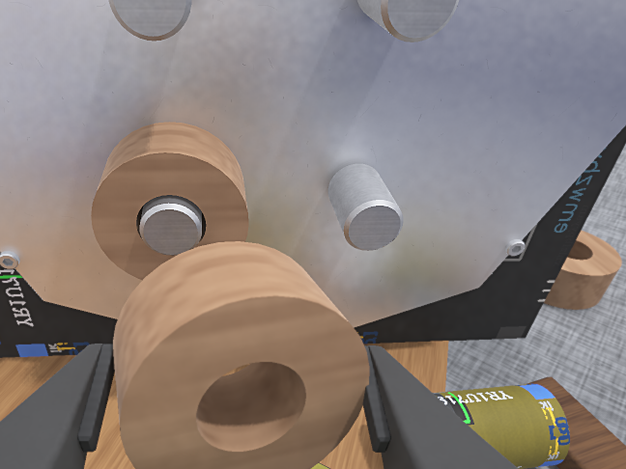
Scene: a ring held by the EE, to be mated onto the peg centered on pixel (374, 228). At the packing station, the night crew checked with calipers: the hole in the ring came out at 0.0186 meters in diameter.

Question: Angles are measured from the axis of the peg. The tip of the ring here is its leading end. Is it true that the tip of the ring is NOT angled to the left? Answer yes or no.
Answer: no
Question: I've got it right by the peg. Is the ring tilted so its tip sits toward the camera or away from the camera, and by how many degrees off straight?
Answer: Tip away from the camera, 6°
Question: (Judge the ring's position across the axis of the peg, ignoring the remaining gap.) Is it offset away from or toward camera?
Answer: Toward
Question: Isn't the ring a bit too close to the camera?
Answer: Yes
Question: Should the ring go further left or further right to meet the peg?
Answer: right
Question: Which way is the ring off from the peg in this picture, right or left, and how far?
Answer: Left, 40 mm
